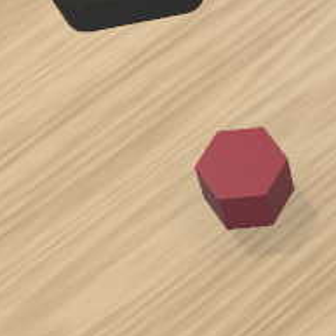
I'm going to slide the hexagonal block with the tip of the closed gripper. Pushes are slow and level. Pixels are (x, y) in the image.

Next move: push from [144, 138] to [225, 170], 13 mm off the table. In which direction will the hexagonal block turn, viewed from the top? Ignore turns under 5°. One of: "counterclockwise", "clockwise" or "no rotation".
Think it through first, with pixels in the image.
In the image, it goes mostly right.
The center of mass is at [245, 178].
The push's line passes through the center of mass.
Pushing right, through the center of mass, slides it with almost no turn.
Answer: no rotation
